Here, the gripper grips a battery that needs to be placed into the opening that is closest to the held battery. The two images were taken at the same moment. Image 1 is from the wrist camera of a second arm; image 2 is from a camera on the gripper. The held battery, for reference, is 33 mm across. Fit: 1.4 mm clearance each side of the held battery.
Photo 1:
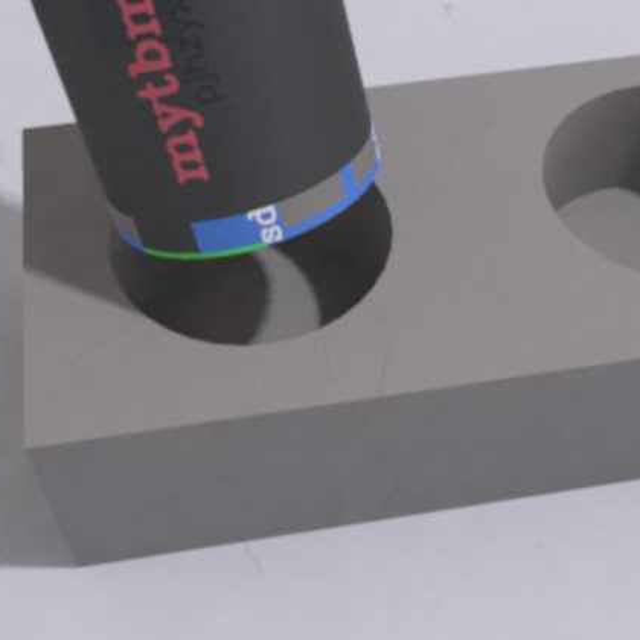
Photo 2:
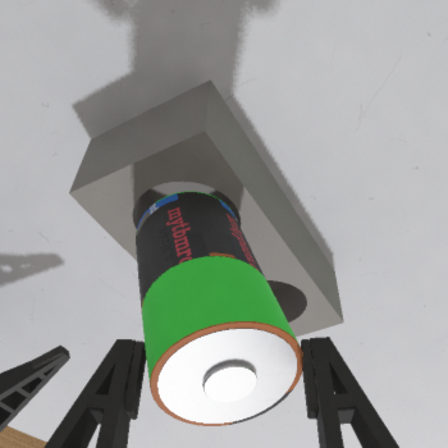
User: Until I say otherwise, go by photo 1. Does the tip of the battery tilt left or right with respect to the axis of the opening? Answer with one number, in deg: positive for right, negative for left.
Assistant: 9
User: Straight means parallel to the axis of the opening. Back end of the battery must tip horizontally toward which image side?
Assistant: Right
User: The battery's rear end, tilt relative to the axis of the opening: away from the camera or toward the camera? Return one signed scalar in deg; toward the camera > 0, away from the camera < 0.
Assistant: -20
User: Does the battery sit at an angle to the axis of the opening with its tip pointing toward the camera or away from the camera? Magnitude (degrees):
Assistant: toward, 20°
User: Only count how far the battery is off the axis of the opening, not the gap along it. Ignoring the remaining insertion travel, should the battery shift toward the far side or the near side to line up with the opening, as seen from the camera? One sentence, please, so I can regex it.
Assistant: It should shift toward the near side.
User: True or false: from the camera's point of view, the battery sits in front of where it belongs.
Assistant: False
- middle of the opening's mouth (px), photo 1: [251, 232]
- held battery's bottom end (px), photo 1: [248, 187]
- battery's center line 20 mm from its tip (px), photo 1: [200, 31]
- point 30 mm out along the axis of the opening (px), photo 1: [226, 42]
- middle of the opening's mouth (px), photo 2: [186, 222]
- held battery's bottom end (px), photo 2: [187, 238]
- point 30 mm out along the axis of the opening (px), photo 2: [178, 298]
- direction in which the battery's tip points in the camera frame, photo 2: [-0.27, -0.31, 0.91]
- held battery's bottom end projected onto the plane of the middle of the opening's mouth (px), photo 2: [189, 222]
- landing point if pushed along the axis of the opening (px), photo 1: [253, 226]
